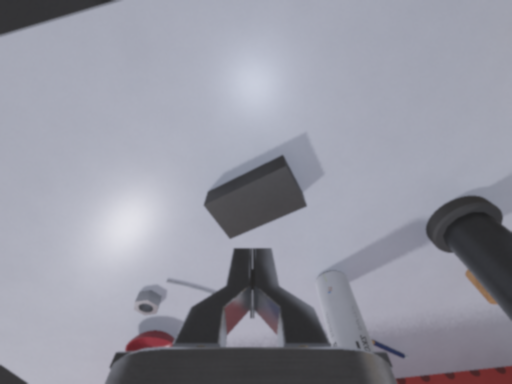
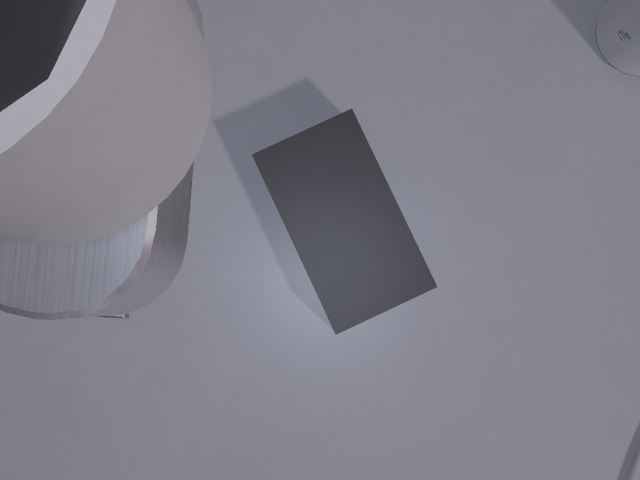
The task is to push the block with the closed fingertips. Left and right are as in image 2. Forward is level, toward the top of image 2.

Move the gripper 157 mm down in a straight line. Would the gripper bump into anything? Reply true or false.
false
